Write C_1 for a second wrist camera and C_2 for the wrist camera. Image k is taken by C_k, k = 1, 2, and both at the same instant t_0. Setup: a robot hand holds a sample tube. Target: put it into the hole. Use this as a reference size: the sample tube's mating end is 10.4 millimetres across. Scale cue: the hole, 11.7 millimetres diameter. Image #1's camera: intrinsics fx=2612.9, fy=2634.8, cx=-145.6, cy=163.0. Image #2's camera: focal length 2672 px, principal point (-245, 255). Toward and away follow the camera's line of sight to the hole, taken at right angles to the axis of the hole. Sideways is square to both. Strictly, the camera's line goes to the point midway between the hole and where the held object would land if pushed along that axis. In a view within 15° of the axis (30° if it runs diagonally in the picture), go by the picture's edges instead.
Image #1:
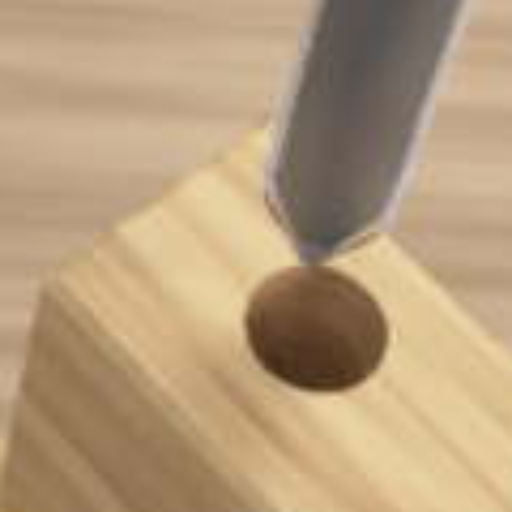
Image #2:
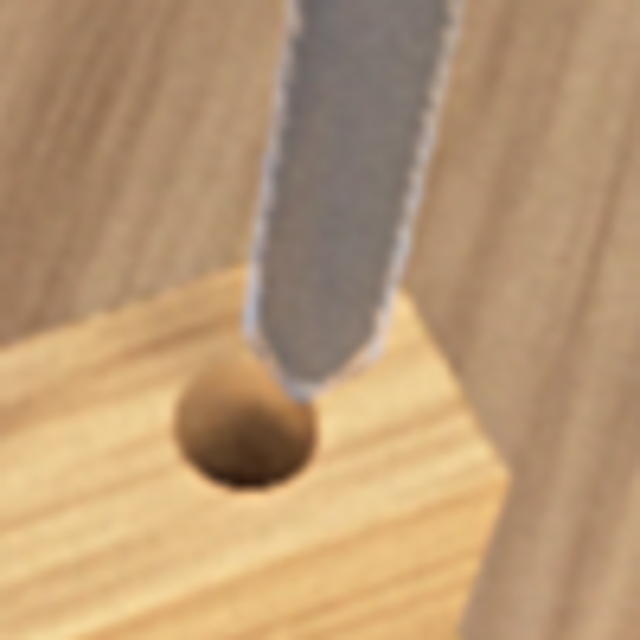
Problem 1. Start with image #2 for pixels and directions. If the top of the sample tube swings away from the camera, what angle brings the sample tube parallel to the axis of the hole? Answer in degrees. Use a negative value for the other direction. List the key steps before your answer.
Bottom at (302, 388)
30 mm back along its center line: (345, 161)
If it were straight, that would be at (344, 174)
The difference has a component of 13.4 px further from the camera
At about 12.45 px/mm, that's 13.4 / 12.45 = 1.1 mm
Its top leans asin(1.1 / 30) = 2° that way, so its bottom points nearer to the camera
Final answer: -2
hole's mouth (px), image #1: (316, 328)
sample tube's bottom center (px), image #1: (311, 250)
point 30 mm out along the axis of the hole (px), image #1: (398, 128)
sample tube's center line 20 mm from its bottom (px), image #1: (354, 115)
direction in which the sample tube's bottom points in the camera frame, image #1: [-0.01, 0.52, 0.86]
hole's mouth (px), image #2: (246, 426)
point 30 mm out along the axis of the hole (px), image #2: (278, 224)
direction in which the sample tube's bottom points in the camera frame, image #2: [0.07, 0.55, 0.83]
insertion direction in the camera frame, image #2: [0.08, 0.52, 0.85]
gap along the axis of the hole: 6.1 mm
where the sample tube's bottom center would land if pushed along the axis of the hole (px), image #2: (295, 424)
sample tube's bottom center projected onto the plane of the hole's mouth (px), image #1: (296, 287)
